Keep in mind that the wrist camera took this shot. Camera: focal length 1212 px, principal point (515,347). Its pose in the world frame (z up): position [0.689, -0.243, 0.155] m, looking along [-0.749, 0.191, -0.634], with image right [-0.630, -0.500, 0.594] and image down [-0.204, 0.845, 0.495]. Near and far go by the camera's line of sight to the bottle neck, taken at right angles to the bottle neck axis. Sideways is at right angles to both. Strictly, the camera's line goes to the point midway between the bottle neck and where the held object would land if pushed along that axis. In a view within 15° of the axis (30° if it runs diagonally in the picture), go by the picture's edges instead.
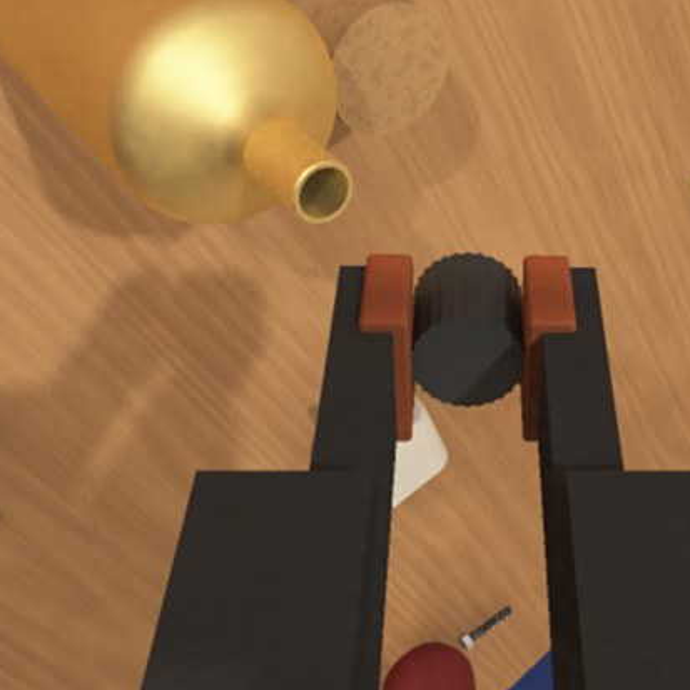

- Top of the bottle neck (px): (324,193)
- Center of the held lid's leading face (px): (468,297)
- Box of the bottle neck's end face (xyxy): [293, 161, 353, 224]
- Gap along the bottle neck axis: 40.6 mm
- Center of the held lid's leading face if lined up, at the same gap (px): (464,310)
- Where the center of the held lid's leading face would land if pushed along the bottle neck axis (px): (326,180)
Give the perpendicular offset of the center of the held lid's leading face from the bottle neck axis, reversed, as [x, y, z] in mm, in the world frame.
[-0.9, 2.1, 0.0]
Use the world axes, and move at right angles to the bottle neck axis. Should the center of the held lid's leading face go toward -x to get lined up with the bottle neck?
Yes
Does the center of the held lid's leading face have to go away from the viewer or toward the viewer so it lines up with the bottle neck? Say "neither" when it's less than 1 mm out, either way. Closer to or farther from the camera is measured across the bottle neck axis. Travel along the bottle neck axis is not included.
Away
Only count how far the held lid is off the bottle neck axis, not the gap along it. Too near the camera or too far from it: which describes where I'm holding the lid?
Too near the camera.
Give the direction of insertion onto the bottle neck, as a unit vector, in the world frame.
[0.00, 0.00, -1.00]
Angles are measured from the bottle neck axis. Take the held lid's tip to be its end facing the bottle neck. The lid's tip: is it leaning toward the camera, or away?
away
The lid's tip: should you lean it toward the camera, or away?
toward
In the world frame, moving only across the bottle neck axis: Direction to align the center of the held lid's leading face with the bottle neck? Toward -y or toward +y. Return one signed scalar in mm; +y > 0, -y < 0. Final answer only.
2.1
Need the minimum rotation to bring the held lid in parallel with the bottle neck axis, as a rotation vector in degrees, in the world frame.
[22, -27, 0]
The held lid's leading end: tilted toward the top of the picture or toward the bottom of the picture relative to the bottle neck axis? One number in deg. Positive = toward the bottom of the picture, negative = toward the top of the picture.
-27
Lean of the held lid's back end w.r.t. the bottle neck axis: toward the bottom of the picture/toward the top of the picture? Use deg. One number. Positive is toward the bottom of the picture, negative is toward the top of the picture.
27
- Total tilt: 35°
